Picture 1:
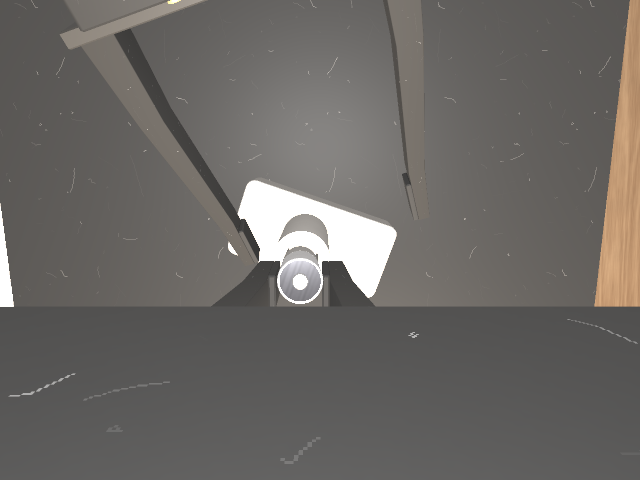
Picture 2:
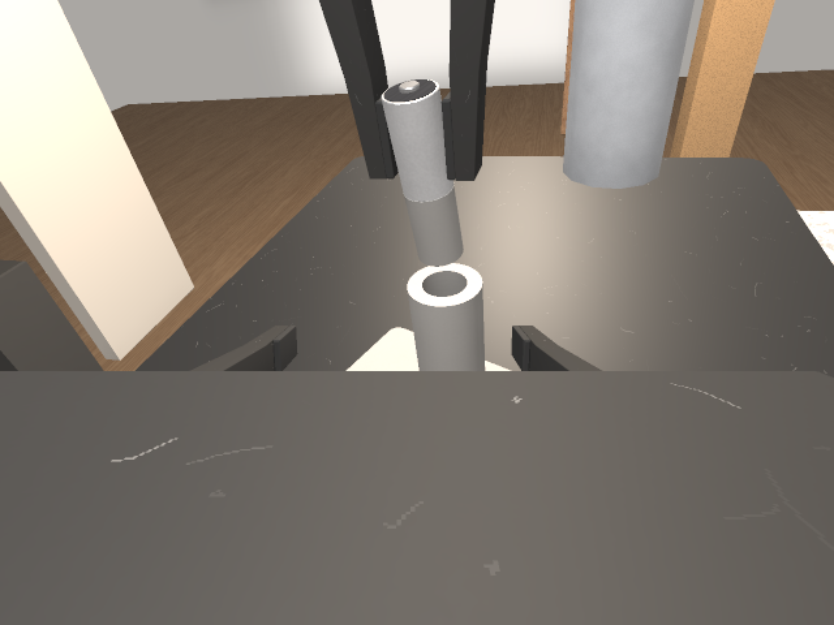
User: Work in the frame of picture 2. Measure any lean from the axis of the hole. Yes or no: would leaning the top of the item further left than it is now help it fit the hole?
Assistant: no
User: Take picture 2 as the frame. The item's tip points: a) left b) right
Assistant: b
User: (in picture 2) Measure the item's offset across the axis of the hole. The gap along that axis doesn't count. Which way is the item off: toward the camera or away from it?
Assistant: Toward the camera, 1.2 mm.
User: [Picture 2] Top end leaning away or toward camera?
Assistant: toward
